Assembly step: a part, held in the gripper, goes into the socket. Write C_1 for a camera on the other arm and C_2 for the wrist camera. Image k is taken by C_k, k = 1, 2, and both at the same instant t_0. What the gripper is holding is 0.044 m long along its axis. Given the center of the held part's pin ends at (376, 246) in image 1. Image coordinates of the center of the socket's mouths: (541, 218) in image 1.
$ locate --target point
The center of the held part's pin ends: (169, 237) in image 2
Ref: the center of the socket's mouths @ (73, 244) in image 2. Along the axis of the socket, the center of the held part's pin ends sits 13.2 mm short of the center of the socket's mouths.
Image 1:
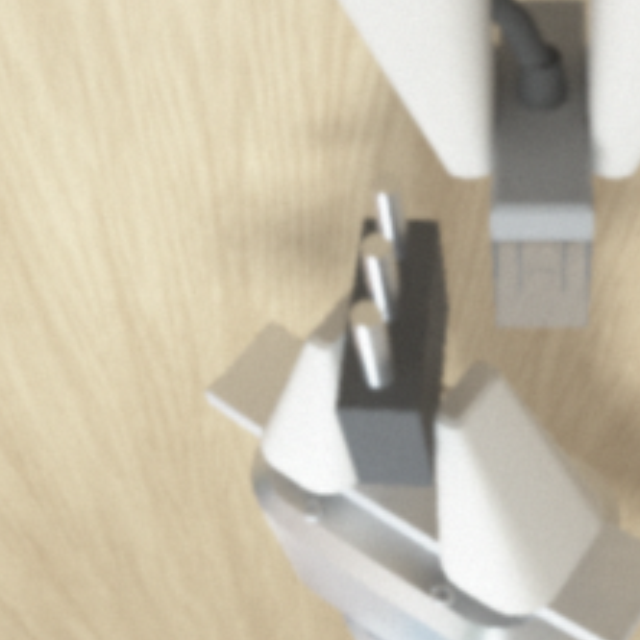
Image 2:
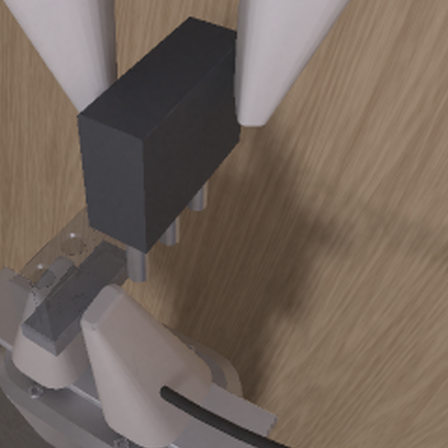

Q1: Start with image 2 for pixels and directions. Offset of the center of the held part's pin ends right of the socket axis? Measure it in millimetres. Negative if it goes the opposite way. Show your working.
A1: Tip at (169, 237), socket at (73, 244)
Gap along the axis ≈ 13.2 mm
Pushed straight in, it lands at (169, 274)
Its miss has a component of 93.1 px right
Scale that way ≈ 4.24 px/mm
Offset = 93.1 / 4.24 = 22.0 mm
Final answer: 22.0

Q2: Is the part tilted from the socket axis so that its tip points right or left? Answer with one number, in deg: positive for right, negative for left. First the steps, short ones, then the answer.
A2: Tip at (169, 237)
30 mm back along its center line: (168, 132)
If it were straight, that would be at (168, 132)
The difference has a component of 0.0 px right
At about 5.25 px/mm, that's 0.0 / 5.25 = 0.0 mm
Its back end leans asin(0.0 / 30) = 0° that way
Final answer: 0

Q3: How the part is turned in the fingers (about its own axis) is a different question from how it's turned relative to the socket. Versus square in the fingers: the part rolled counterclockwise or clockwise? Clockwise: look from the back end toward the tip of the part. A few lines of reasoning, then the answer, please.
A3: Across its tip, its midline runs from (160, 233) to (177, 241)
Square in the fingers, that would run from (159, 237) to (179, 237)
So it's rolled about 31° clockwise
Final answer: clockwise

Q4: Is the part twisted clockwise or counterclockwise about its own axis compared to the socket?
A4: counterclockwise

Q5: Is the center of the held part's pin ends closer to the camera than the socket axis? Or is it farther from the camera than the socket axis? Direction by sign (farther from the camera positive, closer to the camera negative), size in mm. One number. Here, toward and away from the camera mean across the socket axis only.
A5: -11.6
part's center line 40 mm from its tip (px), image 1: (403, 381)
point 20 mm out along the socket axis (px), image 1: (541, 301)
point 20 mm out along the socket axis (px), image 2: (65, 185)
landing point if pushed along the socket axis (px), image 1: (365, 189)
